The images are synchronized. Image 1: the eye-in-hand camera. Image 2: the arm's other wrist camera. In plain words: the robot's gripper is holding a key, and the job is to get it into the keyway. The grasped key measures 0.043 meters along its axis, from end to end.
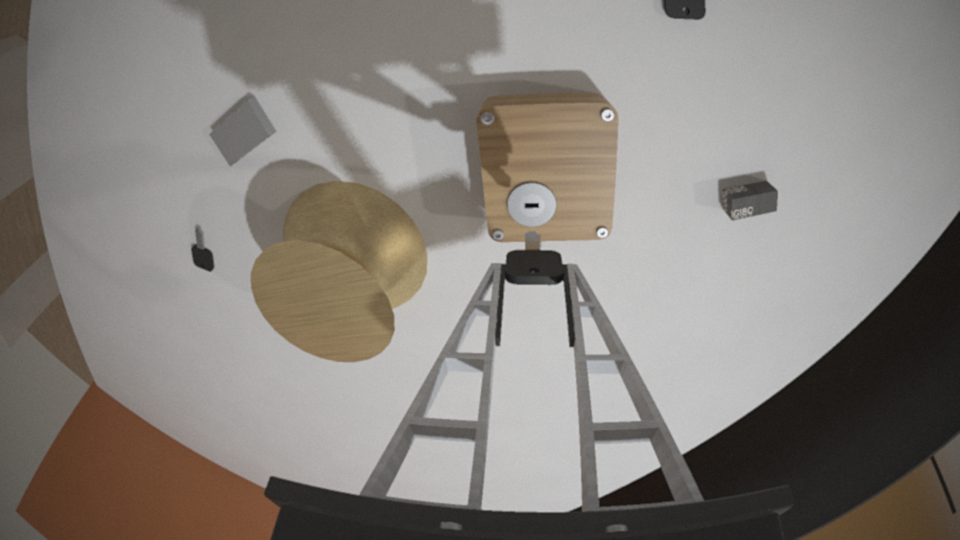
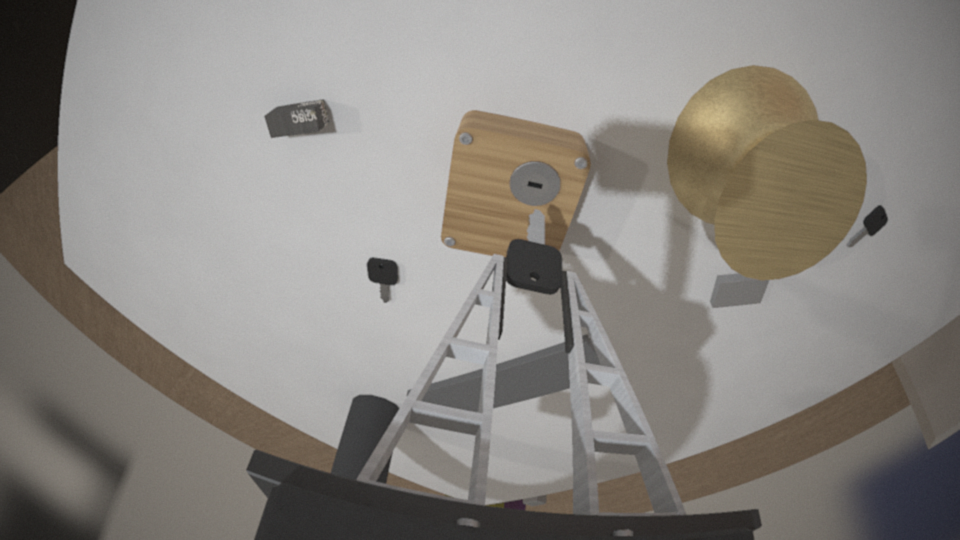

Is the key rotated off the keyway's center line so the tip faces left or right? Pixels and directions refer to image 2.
Right

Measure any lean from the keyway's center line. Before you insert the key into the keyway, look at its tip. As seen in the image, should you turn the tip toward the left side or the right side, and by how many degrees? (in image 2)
The left side, 2 degrees

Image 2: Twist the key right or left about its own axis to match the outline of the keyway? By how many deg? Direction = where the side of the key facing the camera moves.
2° left

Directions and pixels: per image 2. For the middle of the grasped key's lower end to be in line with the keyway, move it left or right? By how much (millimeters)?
0.3 mm left

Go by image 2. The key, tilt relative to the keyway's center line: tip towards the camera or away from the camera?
Towards

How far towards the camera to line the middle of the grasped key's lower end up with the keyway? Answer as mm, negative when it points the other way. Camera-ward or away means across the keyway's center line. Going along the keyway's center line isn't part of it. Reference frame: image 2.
-1.2
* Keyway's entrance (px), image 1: (531, 205)
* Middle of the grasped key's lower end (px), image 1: (532, 233)
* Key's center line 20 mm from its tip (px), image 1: (533, 253)
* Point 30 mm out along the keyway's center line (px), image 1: (532, 236)
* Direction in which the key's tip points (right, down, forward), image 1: [0.10, -0.48, 0.87]
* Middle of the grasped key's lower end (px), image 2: (536, 211)
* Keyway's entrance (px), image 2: (535, 185)
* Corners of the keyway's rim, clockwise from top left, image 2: (528, 180), (543, 184), (541, 189), (527, 186)
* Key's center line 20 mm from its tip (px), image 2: (535, 244)
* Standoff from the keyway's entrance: 25.4 mm
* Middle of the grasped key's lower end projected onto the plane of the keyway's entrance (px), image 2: (535, 182)
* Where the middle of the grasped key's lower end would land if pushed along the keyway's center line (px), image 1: (532, 207)
